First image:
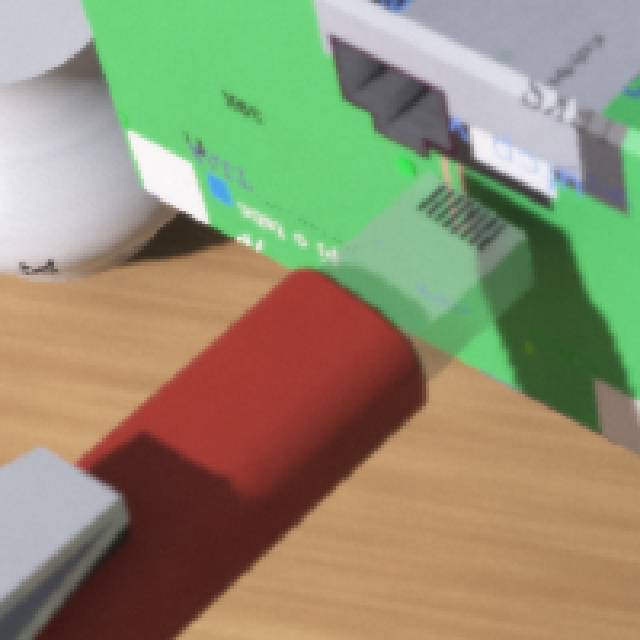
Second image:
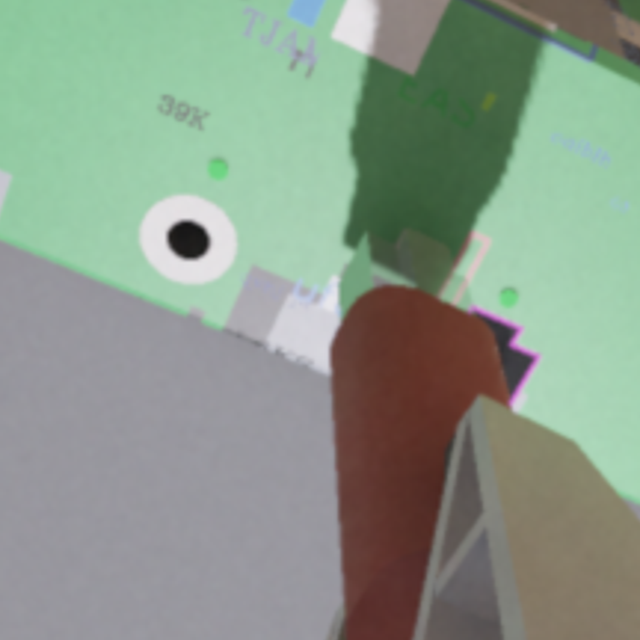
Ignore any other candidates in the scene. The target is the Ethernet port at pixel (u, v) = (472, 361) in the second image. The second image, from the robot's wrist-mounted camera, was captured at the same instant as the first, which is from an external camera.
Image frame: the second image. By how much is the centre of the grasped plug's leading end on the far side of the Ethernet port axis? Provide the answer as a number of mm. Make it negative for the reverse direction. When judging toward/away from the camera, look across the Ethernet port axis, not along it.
-11.2

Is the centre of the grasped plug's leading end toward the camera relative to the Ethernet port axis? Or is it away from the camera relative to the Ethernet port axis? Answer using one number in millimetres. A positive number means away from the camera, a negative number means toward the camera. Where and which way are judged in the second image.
-11.2

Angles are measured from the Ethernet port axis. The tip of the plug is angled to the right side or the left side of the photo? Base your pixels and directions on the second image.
It is angled to the left side.

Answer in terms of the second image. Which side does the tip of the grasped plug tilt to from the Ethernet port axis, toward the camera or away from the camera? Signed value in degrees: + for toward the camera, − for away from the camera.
0

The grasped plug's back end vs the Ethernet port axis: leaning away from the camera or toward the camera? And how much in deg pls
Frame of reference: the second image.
0 degrees

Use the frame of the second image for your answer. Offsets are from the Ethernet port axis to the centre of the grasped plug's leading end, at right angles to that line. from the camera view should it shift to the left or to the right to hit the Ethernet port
to the right
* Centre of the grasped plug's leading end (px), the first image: (483, 225)
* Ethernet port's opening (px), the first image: (392, 95)
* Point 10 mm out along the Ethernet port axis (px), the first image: (318, 165)
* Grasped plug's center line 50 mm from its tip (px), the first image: (62, 608)
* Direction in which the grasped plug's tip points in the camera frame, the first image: [0.63, -0.67, 0.39]
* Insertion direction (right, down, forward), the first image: [0.56, -0.68, 0.46]
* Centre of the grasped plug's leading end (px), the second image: (401, 280)
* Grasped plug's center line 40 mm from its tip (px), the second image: (435, 499)
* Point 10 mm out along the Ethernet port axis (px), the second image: (473, 409)
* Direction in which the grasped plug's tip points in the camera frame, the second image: [-0.09, -0.56, 0.82]
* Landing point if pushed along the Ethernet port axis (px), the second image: (402, 266)
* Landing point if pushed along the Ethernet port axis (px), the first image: (505, 203)
